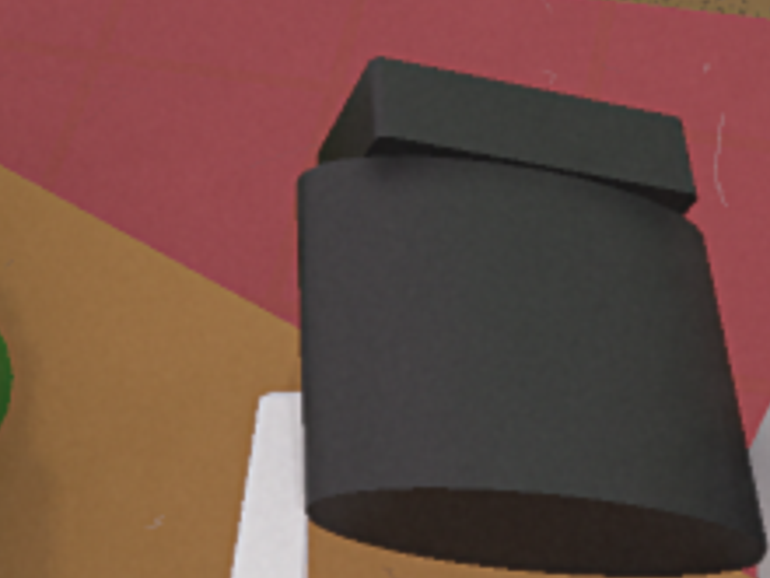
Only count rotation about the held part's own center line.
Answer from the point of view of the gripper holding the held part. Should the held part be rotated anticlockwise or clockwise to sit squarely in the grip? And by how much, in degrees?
anticlockwise, 19 deg
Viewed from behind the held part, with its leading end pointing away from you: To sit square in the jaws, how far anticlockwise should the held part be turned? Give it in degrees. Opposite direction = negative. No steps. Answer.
19
